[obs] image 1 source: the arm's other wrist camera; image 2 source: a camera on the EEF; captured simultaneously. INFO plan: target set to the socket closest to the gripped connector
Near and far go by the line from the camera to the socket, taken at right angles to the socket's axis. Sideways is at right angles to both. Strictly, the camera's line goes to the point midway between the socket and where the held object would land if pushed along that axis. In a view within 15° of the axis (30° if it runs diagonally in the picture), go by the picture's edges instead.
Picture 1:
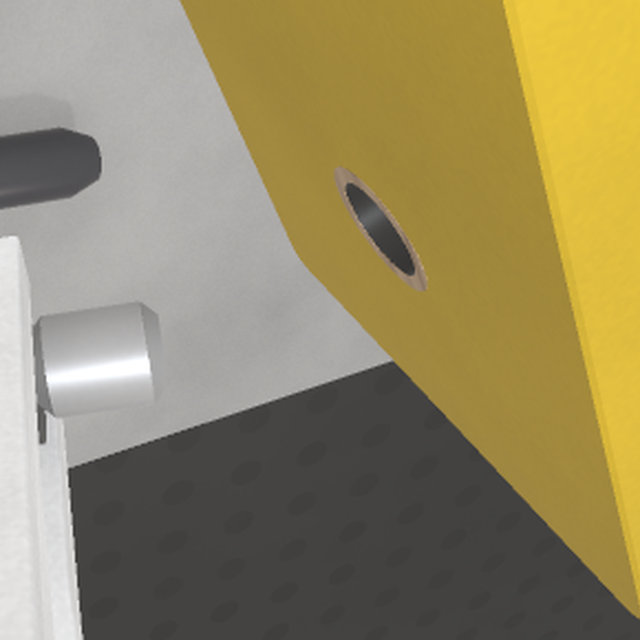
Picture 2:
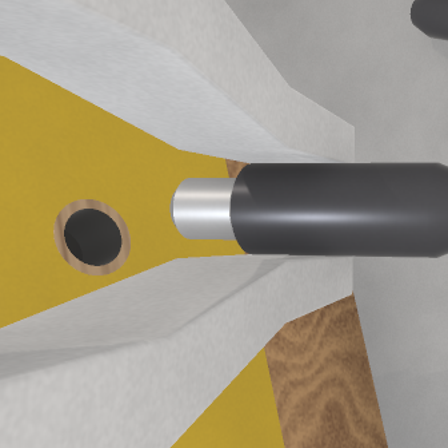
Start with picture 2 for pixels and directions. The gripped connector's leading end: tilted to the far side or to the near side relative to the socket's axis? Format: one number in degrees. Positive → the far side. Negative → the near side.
-13.4
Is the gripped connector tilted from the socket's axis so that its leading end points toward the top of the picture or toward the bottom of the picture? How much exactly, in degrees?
up, 21.4°
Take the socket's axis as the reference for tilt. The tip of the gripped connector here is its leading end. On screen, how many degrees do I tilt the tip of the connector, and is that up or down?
21.4°, down
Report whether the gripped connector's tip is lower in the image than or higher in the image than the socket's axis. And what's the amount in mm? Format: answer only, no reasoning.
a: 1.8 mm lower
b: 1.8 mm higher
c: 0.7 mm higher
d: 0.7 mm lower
a
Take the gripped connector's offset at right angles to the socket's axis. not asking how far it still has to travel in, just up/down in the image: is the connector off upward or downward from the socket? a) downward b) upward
a
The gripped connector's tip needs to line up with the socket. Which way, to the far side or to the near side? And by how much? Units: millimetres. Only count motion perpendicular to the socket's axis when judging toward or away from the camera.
near side, 0.3 mm
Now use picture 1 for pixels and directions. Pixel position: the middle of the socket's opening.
[379, 229]
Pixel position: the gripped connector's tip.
[163, 350]
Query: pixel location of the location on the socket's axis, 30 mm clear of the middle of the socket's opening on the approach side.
[140, 385]
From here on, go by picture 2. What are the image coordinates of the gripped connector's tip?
[182, 208]
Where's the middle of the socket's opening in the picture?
[93, 237]
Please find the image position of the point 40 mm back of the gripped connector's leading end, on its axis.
[393, 209]
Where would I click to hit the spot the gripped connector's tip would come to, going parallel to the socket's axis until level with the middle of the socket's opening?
[99, 244]
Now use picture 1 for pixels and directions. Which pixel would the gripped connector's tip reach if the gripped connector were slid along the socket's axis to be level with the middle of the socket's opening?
[370, 214]
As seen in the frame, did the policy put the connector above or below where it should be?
Above
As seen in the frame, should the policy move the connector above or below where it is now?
Below
